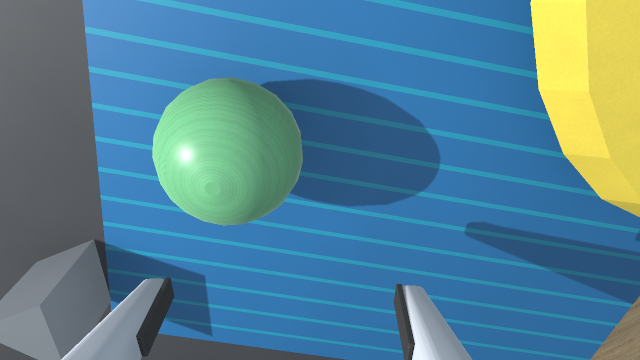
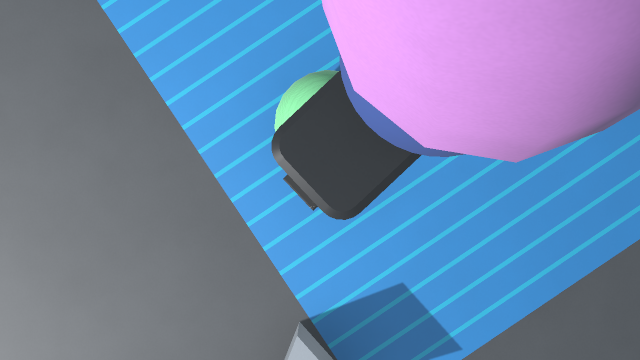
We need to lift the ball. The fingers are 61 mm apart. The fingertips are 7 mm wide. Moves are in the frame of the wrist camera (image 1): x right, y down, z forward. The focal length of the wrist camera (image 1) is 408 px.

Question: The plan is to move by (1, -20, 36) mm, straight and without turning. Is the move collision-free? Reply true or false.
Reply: false

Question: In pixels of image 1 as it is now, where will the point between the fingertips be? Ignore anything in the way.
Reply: (294, 207)
